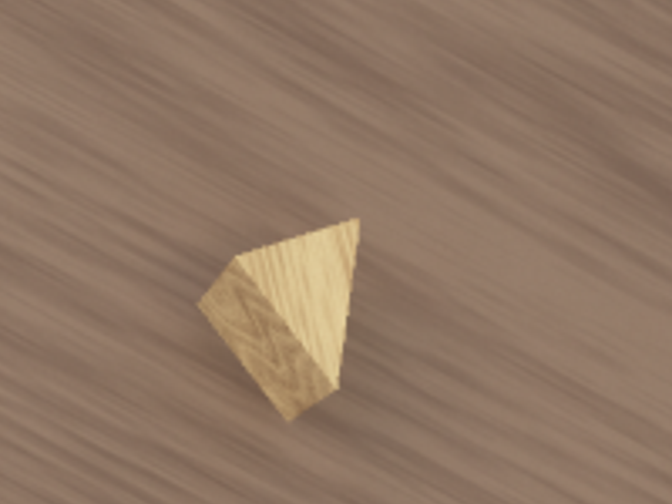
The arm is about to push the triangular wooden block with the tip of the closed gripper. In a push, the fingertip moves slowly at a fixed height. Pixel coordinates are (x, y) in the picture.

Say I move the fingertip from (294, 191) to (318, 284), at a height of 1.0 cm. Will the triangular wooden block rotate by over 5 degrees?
Yes.

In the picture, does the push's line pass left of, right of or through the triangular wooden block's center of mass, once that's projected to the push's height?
Right of it

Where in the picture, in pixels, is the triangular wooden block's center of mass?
(286, 311)

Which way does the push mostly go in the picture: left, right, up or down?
down
